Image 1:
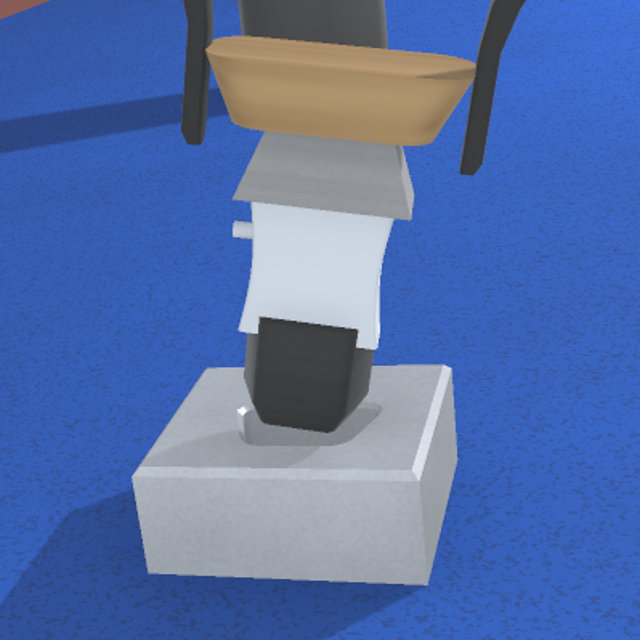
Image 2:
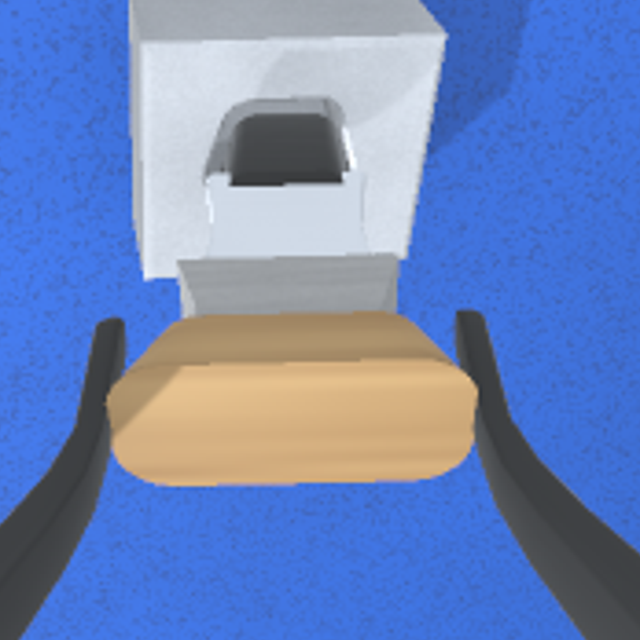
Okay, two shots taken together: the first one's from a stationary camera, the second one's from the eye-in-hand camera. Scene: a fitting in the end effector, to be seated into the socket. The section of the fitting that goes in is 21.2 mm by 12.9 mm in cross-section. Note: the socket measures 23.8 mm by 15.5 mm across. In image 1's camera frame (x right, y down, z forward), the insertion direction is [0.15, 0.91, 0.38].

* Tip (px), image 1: [299, 414]
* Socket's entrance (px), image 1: [302, 423]
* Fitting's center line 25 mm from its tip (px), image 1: [315, 274]
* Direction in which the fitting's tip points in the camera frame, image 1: [-0.05, 0.90, 0.43]
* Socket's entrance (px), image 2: [281, 146]
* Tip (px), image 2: [285, 142]
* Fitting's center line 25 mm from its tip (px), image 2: [287, 238]
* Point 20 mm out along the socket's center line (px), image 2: [311, 217]
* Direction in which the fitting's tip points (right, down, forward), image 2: [-0.01, -0.60, 0.80]
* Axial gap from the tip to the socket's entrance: 2.5 mm
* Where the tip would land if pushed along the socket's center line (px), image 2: [281, 134]
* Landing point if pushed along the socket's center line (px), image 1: [301, 428]
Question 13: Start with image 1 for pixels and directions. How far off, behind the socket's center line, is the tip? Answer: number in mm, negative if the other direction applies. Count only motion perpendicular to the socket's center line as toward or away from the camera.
-2.1
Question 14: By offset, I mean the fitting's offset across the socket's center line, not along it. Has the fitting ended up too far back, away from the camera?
No
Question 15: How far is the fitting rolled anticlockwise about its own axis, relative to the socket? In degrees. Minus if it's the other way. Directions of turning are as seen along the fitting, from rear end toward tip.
6
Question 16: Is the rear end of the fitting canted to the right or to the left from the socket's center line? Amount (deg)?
12 deg right
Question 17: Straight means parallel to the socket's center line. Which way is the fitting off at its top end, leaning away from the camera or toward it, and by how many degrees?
Toward the camera, 2°
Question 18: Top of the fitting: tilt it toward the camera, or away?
Away
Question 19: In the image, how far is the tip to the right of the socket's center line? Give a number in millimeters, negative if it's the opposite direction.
-0.3
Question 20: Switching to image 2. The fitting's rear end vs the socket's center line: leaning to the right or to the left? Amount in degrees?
11 deg left
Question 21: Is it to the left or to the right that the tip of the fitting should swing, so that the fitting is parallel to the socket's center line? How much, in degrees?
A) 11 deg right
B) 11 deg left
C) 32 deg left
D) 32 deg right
B
